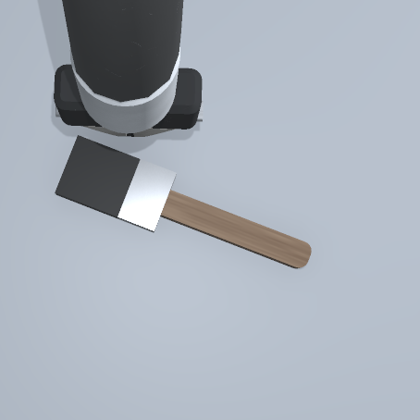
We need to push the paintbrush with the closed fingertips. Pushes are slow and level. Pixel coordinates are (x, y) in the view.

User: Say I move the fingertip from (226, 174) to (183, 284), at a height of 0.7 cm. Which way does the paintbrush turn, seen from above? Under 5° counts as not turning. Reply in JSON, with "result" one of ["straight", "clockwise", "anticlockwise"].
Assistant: {"result": "clockwise"}
